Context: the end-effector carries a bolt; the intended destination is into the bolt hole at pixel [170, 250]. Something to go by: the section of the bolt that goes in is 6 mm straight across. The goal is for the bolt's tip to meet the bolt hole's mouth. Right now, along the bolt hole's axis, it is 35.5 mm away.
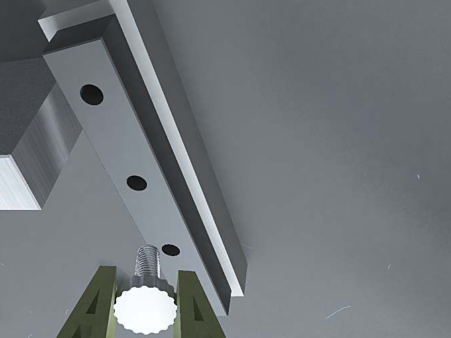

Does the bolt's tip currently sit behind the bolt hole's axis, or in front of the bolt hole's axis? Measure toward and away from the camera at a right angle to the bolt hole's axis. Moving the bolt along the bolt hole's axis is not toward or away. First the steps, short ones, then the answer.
Tip at (148, 253), bolt hole at (170, 250)
Gap along the axis ≈ 35.5 mm
Pushed straight in, it lands at (174, 162)
Its miss has a component of 84.5 px toward the viewer
Scale that way ≈ 1.93 px/mm
Offset = 84.5 / 1.93 = 43.8 mm
Answer: in front
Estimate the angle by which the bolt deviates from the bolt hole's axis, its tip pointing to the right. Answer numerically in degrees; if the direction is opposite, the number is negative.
-8
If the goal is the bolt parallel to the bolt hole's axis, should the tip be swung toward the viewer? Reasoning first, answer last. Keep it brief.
If it were straight, the bolt would be seen about 54° from end-on
It's seen about 37° from end-on
Its rear end leans 54 - 37 = 17° toward the viewer, so its tip points away from the viewer
Answer: yes
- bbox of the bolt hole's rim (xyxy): [161, 244, 180, 256]
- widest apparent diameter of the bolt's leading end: 22 px
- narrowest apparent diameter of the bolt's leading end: 18 px
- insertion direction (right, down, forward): [0.25, -0.73, 0.64]
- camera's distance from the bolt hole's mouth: 18.3 cm
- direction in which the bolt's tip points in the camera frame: [0.06, -0.52, 0.85]
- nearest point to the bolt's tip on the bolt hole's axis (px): (149, 334)
